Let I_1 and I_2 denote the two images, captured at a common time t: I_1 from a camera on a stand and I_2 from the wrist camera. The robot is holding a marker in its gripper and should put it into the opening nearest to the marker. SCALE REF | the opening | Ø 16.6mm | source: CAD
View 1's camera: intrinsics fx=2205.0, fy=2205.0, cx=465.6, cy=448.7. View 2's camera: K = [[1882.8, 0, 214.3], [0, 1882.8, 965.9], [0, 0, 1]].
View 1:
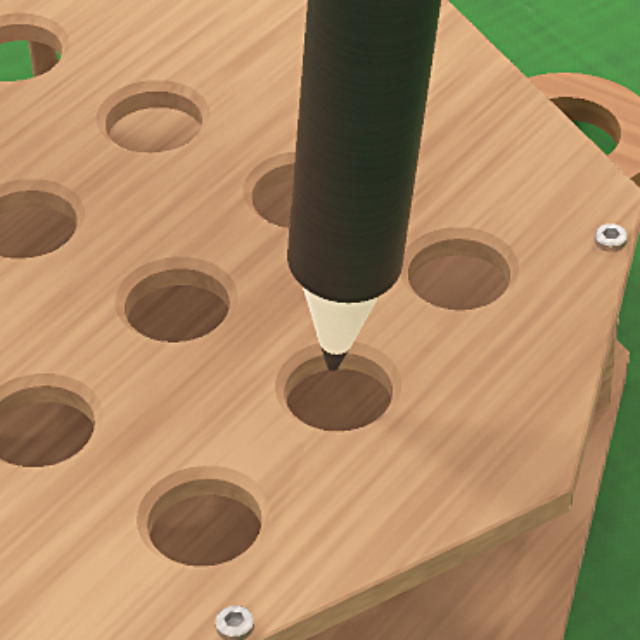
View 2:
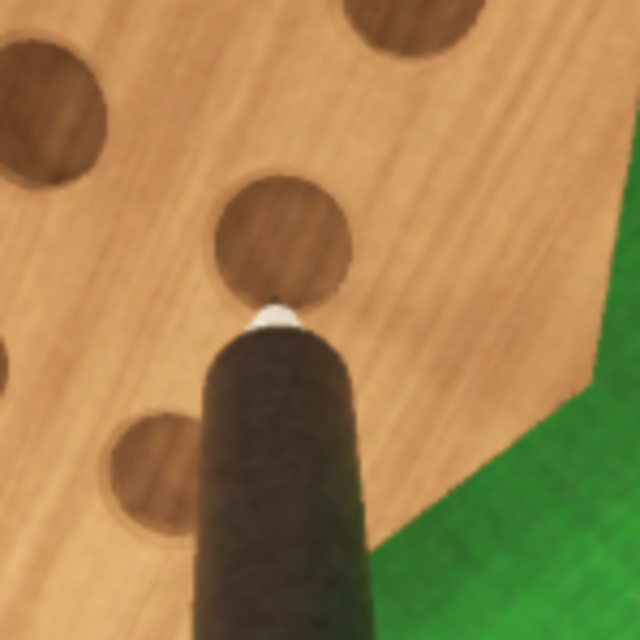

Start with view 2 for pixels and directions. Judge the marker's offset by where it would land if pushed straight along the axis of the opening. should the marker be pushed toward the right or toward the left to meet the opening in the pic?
toward the left
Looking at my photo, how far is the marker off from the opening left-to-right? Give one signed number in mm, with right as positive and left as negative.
+1 mm
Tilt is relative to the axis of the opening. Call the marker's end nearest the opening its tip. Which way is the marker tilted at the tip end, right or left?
Left
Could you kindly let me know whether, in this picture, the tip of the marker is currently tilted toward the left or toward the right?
The tip is tilted toward the left.
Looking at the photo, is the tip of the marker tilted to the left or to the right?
To the left.
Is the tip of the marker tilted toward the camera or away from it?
toward
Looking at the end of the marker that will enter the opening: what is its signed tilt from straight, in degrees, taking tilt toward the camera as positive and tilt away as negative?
3°
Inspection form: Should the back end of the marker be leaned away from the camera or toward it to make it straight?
The back end should be leaned 3° toward the camera.
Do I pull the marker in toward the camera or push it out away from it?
Pull it in toward the camera, 4 mm.
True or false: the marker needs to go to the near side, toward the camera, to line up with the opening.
True
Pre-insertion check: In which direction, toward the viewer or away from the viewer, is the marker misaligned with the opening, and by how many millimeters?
Away from the viewer, 4 mm
